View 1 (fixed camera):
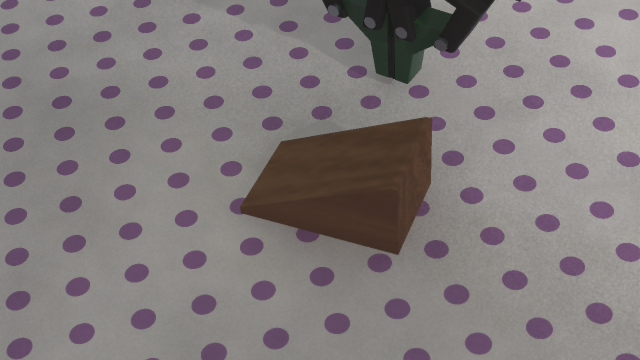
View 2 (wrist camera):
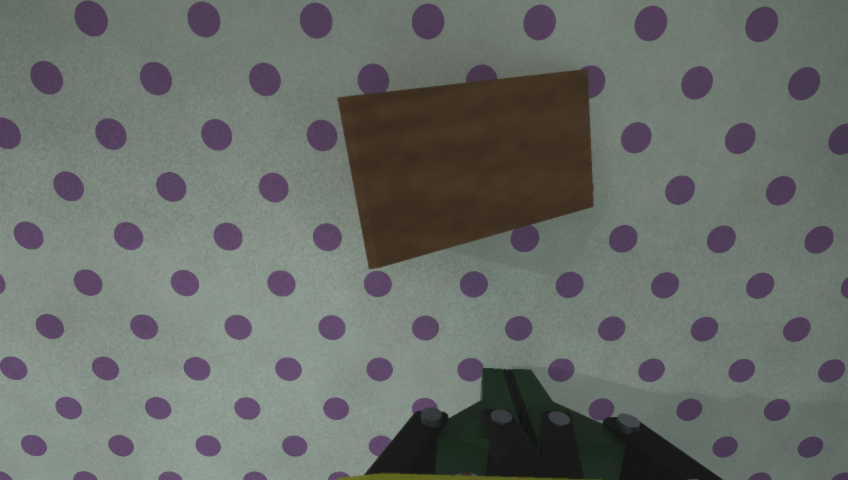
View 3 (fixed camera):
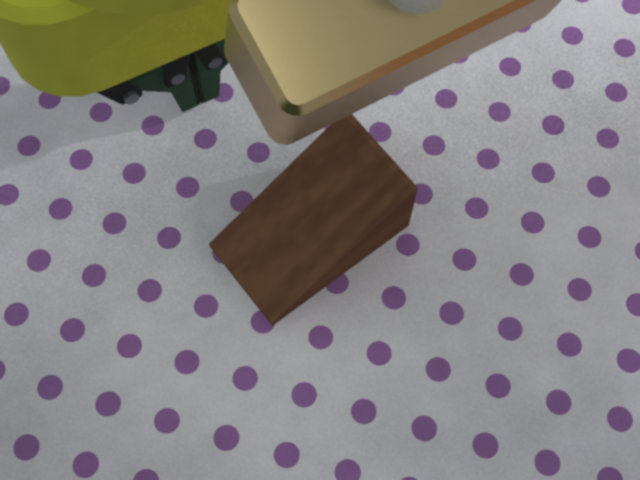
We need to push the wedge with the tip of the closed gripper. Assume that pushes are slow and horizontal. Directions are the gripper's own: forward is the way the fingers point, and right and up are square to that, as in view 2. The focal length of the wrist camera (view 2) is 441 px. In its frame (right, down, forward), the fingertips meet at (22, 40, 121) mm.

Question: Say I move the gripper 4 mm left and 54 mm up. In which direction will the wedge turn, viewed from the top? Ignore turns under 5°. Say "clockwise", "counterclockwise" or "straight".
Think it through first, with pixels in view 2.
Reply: The push goes from (505, 385) to (509, 189).
In view 2, it goes mostly up.
The center of mass is at (451, 163).
The push's line passes right of the center of mass.
Pushing up, right of the center of mass, turns it counterclockwise.
Answer: counterclockwise

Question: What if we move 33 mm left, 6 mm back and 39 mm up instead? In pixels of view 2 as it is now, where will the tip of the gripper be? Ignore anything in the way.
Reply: (386, 251)

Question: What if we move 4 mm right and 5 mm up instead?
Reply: (521, 370)

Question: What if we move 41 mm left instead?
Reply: (354, 380)
